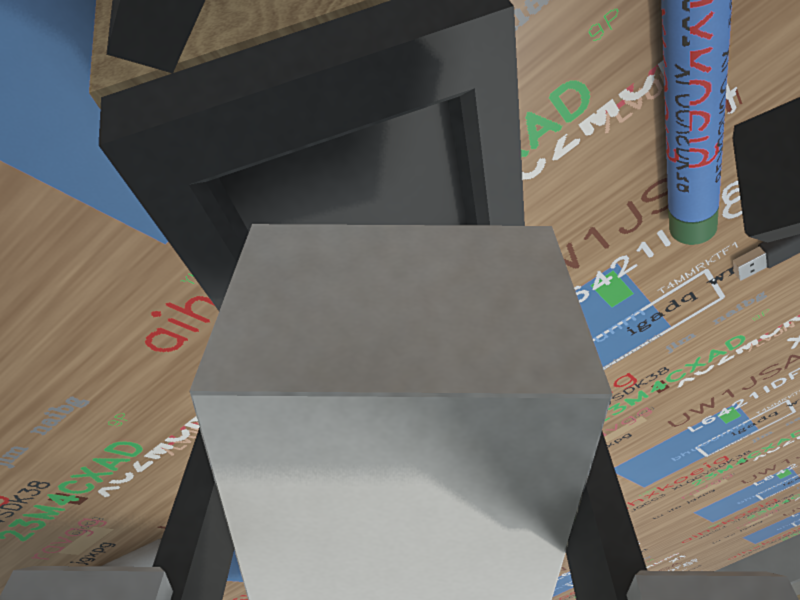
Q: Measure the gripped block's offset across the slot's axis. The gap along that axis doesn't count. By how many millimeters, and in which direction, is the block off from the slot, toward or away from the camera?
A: 2.6 mm toward the camera
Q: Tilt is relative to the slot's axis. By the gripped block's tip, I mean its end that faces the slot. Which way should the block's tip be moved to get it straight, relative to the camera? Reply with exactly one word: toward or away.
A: toward
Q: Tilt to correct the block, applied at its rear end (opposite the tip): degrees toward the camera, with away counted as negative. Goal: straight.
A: -16°
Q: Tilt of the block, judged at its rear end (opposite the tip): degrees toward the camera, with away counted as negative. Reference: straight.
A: 16°
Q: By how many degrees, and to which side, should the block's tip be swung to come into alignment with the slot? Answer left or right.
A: 12 degrees, left
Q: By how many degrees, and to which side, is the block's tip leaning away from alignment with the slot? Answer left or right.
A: 12 degrees, right
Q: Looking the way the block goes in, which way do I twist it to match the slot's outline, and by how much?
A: Counterclockwise, 13°
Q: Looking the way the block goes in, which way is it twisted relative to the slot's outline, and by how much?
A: Clockwise, 13°
